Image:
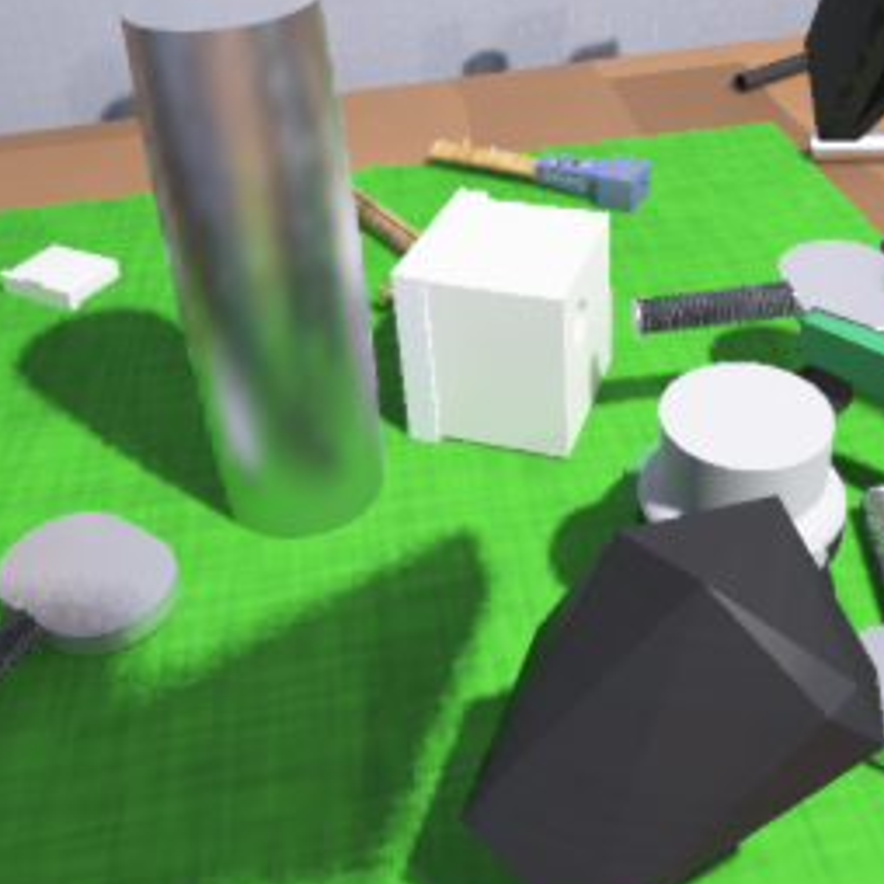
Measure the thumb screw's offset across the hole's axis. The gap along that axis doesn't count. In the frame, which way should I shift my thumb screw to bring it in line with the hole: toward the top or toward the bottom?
bottom

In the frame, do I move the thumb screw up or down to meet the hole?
down

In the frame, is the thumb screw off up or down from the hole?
up

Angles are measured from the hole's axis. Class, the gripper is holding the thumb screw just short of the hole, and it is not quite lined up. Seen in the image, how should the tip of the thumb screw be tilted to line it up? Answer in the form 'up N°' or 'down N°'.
up 15°

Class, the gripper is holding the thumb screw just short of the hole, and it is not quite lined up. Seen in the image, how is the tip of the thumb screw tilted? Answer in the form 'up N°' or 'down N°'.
down 15°

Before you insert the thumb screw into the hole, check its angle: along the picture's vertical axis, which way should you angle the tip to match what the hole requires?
Up

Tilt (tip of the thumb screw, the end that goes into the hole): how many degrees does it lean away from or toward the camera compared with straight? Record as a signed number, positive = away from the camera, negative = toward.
-21°

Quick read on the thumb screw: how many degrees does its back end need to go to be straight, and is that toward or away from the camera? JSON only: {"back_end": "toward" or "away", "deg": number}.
{"back_end": "toward", "deg": 21}
